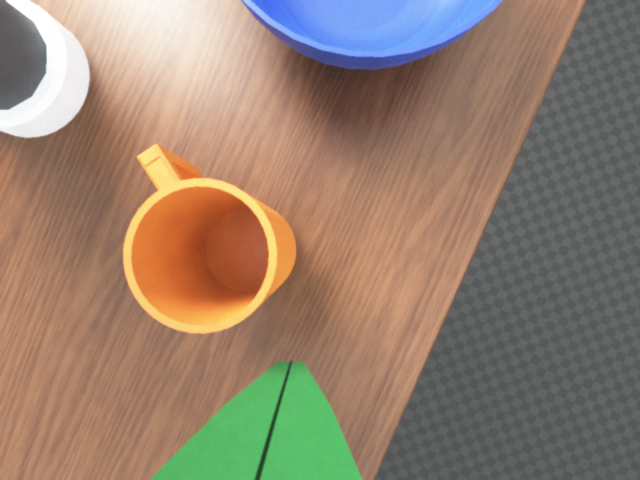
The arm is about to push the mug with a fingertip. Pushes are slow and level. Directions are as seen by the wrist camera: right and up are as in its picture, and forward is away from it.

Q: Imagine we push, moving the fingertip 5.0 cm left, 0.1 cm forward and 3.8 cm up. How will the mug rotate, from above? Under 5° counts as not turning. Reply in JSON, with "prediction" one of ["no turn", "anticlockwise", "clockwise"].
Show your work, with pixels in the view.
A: The push goes from [291, 370] to [199, 299].
In the view, it goes mostly left.
The center of mass is at [228, 243]. Projected to the push's height, it's at [216, 243].
The push's line passes below the center of mass.
Pushing left, below the center of mass, turns it clockwise.
Answer: {"prediction": "clockwise"}

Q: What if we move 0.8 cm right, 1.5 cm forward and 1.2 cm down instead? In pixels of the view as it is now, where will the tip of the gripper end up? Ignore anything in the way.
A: [308, 377]

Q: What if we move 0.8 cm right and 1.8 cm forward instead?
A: [308, 355]

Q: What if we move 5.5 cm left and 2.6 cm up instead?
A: [187, 321]

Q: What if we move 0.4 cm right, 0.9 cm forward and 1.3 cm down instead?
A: [299, 384]
